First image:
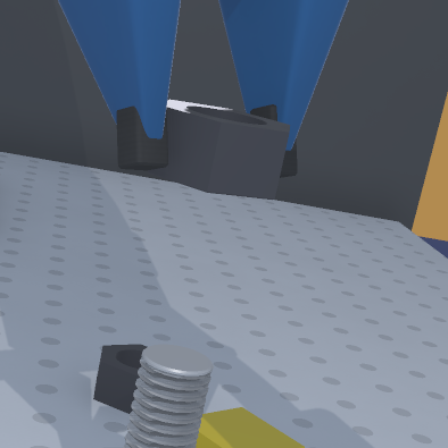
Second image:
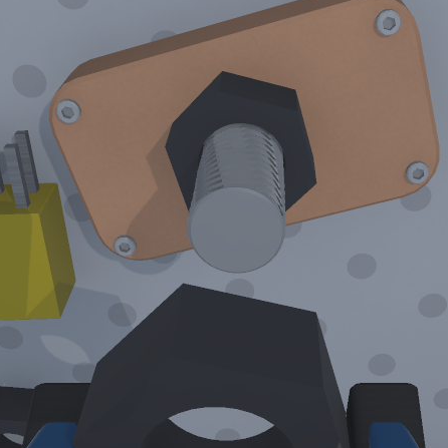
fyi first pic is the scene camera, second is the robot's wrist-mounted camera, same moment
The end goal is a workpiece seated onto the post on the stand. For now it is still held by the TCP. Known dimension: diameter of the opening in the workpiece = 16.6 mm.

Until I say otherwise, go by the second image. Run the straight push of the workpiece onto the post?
Yes. It's lined up and straight, so slide it straight on.
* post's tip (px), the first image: (178, 357)
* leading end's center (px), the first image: (213, 180)
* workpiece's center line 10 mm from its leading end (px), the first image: (223, 132)
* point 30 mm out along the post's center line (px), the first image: (206, 222)
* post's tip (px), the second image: (236, 232)
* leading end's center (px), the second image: (224, 386)
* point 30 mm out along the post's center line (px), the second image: (227, 341)
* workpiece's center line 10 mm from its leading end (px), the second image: (219, 446)
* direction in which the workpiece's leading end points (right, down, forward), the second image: [0.00, -0.51, 0.86]
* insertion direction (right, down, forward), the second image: [0.00, -0.51, 0.86]
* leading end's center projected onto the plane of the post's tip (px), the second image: (236, 234)
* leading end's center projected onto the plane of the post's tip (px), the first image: (177, 356)
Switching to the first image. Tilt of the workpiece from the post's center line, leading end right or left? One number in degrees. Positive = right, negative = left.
0.2
